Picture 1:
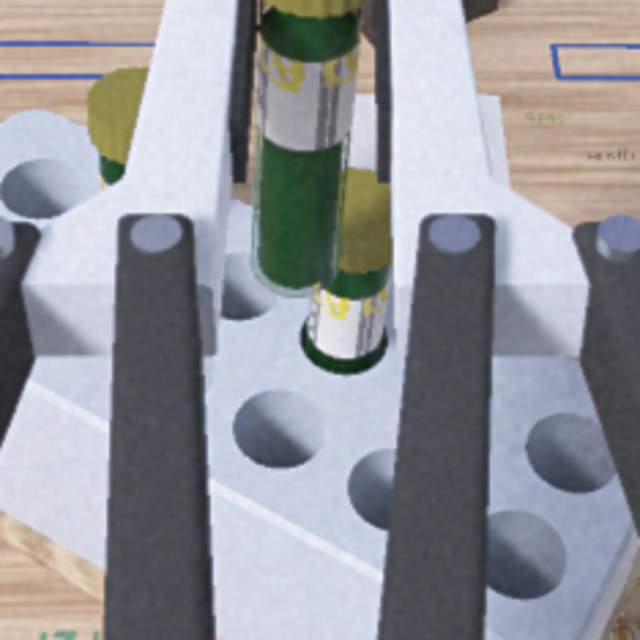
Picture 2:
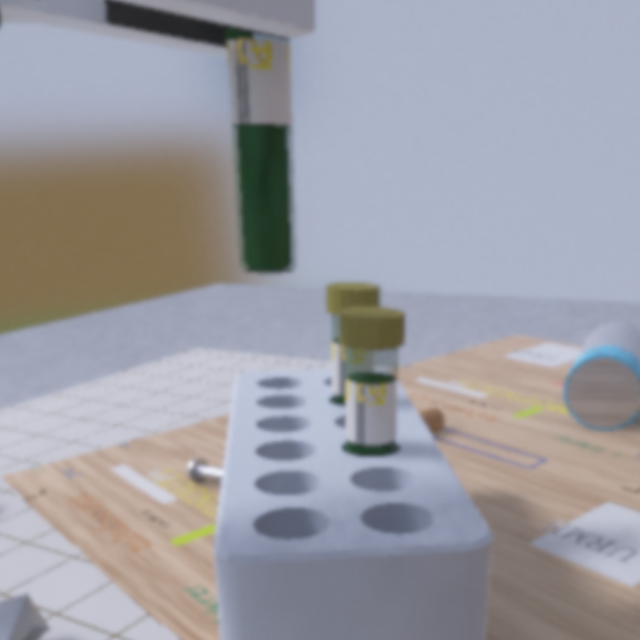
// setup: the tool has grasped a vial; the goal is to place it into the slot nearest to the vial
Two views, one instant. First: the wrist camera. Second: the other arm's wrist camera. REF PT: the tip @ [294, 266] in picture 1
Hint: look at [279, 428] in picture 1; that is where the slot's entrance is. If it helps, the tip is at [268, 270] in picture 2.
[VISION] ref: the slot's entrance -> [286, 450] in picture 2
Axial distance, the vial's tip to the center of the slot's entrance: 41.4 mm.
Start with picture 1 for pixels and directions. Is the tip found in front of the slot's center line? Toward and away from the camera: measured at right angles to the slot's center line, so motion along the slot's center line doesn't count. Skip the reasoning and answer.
Yes
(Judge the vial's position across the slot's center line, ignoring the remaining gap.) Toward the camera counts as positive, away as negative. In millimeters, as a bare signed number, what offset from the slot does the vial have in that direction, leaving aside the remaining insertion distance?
2.9
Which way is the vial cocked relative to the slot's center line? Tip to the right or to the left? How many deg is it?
1 deg right
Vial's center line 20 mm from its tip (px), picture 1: [301, 163]
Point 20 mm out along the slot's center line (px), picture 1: [286, 347]
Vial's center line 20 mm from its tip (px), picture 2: [264, 169]
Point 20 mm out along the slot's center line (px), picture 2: [283, 366]
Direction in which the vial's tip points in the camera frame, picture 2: [-0.03, 0.93, 0.36]
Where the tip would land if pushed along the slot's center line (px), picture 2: [275, 452]
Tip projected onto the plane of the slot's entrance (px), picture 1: [280, 444]
